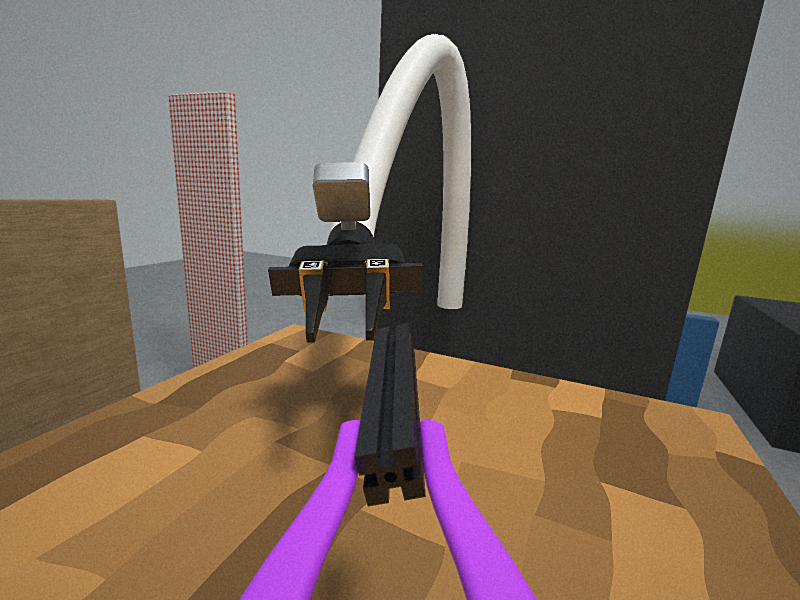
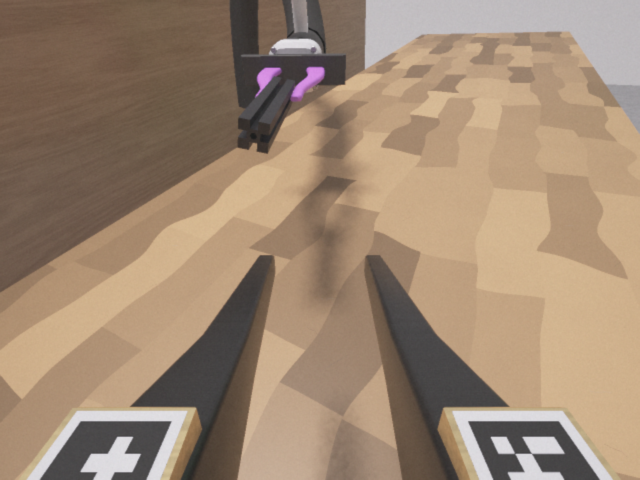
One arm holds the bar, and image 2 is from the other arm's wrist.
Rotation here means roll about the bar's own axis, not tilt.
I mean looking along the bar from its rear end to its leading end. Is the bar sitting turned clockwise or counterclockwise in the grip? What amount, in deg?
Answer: counterclockwise, 11.7°
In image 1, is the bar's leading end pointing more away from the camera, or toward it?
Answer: away
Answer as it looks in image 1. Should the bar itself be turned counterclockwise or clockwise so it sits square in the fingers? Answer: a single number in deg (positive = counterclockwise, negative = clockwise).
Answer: -11.7
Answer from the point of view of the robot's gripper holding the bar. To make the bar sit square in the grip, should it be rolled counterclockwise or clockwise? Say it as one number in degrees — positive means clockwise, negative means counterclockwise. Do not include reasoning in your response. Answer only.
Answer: 11.7
